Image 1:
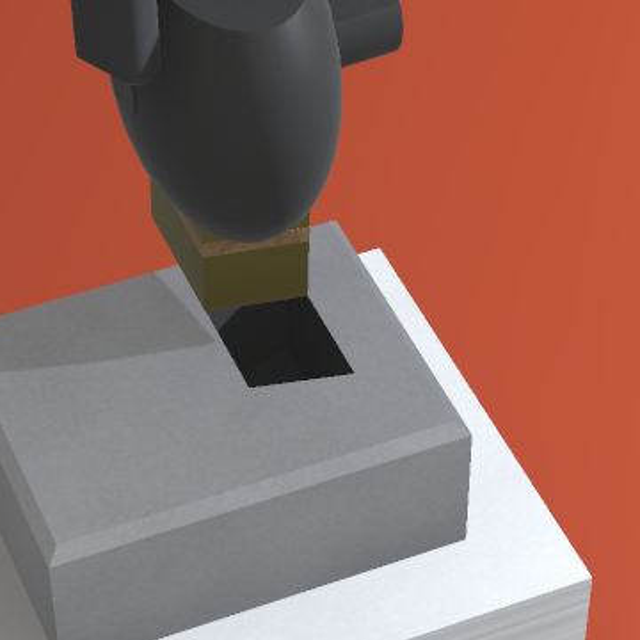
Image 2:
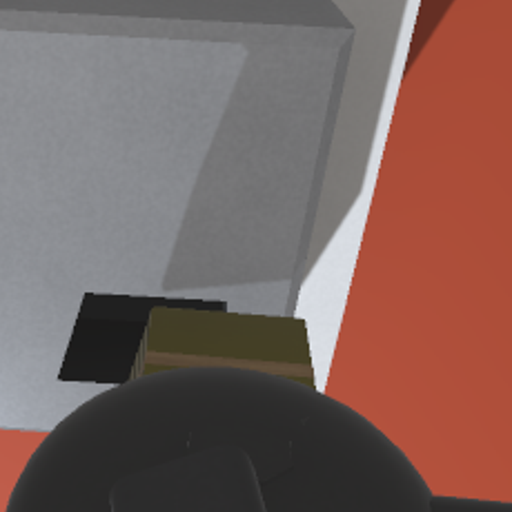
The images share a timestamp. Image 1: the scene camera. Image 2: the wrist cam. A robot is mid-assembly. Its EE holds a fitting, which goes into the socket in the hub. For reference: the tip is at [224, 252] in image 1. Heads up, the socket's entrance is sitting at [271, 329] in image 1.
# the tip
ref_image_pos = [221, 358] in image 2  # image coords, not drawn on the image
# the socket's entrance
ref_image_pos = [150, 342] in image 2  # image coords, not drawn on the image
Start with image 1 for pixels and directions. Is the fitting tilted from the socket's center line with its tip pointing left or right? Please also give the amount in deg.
Left, 1 degree
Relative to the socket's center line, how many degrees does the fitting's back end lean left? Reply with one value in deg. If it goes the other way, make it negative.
-1
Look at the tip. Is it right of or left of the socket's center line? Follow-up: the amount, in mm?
Left, 6.8 mm
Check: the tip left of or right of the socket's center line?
Left
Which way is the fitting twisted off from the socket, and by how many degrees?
Counterclockwise, 2°
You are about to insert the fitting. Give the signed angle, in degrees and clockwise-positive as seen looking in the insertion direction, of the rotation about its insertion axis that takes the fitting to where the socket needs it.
+2°
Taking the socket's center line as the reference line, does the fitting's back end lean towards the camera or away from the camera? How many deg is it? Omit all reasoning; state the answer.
Towards, 6 degrees
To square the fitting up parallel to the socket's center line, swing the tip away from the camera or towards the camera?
Towards
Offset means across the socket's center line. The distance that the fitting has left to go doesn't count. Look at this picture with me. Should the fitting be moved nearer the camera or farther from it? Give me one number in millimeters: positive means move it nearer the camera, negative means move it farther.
+7.4 mm
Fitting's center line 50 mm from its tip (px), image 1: [220, 7]
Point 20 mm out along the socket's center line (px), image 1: [269, 231]
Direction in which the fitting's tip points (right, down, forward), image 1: [-0.01, 0.61, 0.79]
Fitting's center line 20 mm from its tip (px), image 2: [222, 440]
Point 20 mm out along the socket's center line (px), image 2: [155, 420]
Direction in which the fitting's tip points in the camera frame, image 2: [0.15, -0.54, 0.83]
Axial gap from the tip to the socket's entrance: 9.3 mm
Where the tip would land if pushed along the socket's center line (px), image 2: [215, 324]
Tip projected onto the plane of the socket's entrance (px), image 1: [226, 296]
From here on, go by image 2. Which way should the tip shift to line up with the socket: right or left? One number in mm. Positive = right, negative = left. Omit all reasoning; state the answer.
-9.9
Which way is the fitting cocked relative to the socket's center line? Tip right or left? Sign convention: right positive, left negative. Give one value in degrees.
5
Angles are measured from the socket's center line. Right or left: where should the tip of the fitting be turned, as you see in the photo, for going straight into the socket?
left
